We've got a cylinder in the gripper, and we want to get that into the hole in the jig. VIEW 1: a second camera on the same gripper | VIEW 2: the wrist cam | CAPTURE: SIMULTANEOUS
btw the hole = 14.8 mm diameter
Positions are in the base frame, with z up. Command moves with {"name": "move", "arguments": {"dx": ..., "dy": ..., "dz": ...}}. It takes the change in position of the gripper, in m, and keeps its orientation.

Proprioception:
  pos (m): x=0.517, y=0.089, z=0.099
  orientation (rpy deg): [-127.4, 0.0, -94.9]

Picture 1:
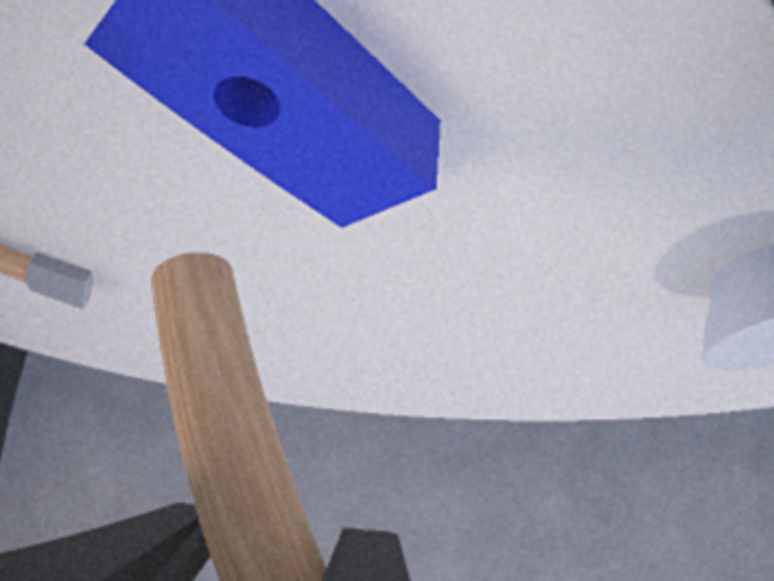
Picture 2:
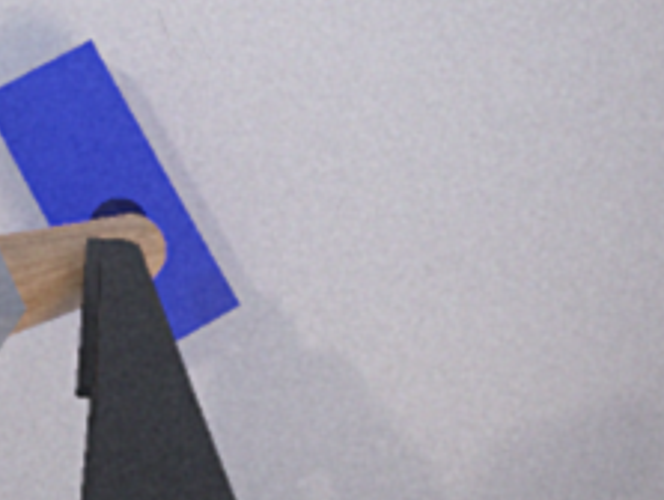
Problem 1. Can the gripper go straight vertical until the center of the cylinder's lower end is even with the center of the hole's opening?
{"name": "move", "arguments": {"dx": 0.000, "dy": 0.000, "dz": -0.040}}
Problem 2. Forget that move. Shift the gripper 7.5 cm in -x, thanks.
{"name": "move", "arguments": {"dx": -0.075, "dy": 0.000, "dz": 0.000}}
